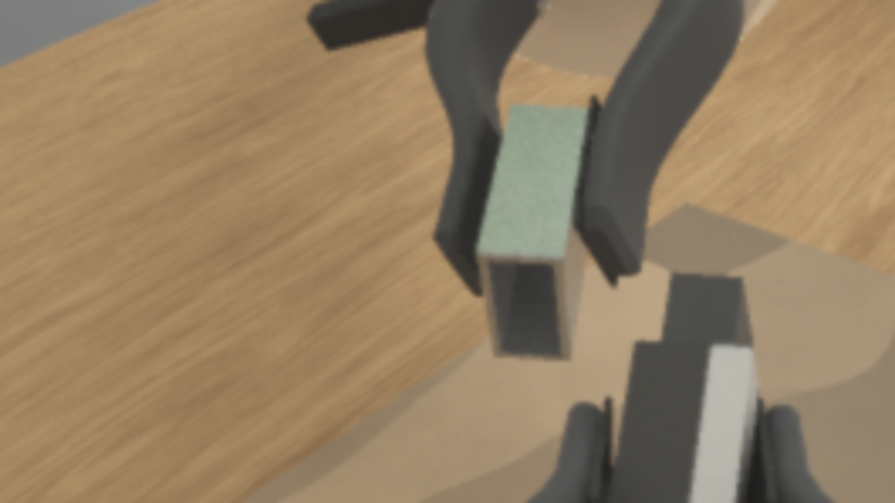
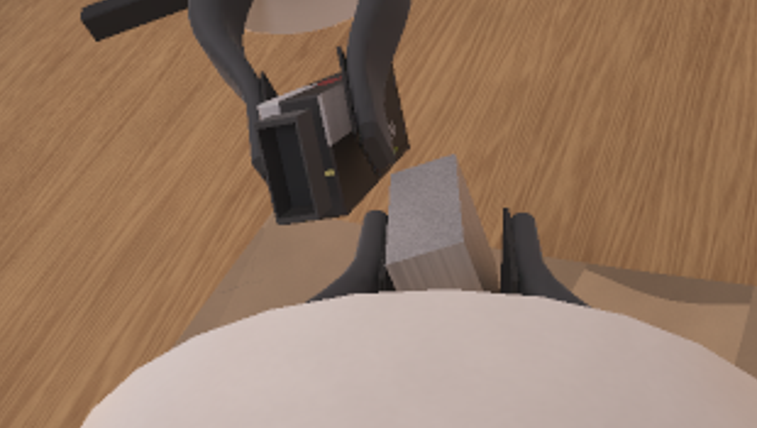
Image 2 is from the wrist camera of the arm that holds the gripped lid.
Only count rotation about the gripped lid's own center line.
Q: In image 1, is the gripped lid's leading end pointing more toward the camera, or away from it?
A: Toward
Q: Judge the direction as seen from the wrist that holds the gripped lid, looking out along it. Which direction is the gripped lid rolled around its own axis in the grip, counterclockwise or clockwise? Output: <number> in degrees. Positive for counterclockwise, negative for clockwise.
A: +20
